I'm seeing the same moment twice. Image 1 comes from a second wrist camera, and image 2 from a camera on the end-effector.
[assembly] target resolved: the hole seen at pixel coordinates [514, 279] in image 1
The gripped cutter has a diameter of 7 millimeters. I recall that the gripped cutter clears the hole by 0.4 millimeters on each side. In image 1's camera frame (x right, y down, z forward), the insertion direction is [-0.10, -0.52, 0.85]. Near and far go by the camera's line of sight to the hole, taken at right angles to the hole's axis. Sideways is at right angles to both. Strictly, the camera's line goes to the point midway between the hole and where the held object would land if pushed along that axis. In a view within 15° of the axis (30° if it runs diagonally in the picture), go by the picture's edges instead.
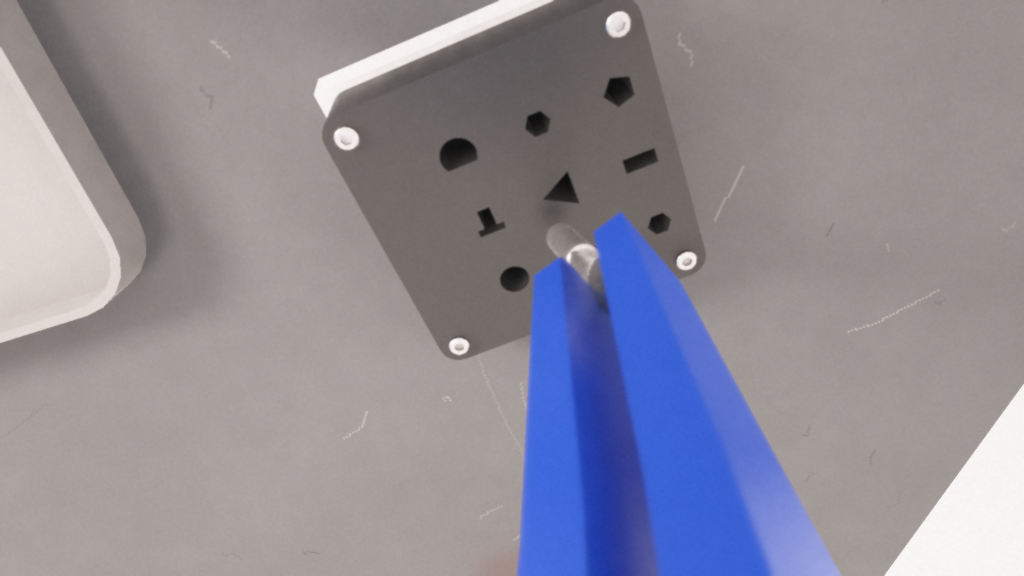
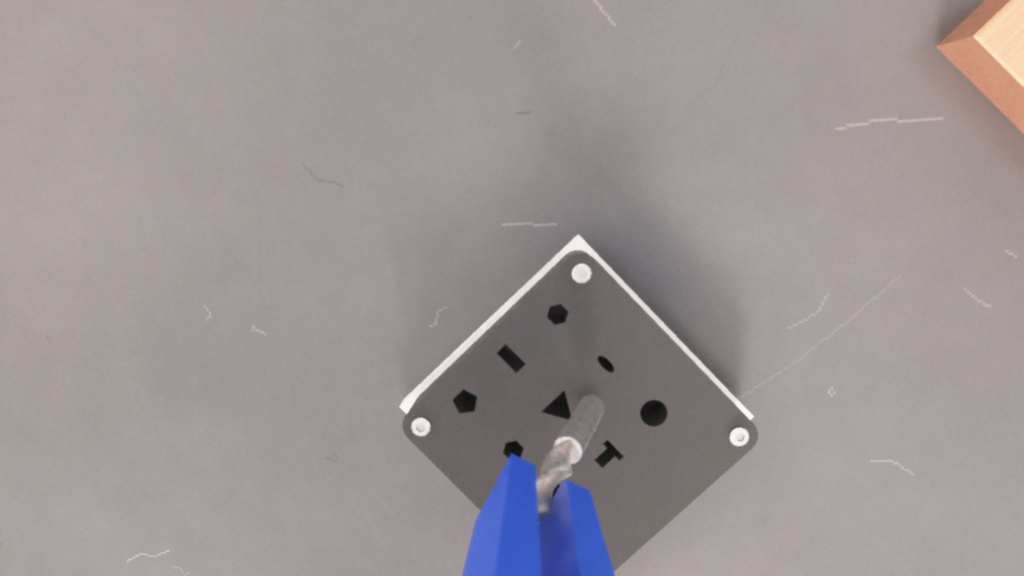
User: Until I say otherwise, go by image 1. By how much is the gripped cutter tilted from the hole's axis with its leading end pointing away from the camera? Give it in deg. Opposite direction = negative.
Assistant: 17
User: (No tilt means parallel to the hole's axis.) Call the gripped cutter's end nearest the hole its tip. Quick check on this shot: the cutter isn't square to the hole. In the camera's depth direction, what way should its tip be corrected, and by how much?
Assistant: Toward the camera, 17°
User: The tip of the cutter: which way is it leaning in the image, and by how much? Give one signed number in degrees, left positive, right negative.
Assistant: 4°
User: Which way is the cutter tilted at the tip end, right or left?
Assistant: Left
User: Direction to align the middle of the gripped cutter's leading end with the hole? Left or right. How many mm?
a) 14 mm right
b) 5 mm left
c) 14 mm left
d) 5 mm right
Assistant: c
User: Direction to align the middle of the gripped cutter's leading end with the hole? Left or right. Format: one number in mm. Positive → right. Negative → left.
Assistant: -14
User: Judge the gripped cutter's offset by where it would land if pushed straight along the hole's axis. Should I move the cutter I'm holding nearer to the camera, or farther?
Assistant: I should move it farther.
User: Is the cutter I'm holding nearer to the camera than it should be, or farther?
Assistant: It's nearer than it should be.
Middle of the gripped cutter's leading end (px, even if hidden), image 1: (560, 237)
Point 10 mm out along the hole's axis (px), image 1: (518, 300)
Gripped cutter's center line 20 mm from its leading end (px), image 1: (575, 253)
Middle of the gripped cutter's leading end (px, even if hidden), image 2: (592, 406)
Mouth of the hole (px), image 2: (653, 413)
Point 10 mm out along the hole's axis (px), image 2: (660, 423)
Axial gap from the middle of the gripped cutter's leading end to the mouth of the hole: 6 mm
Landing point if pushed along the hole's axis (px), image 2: (590, 400)
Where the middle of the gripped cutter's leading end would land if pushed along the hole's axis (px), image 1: (556, 225)
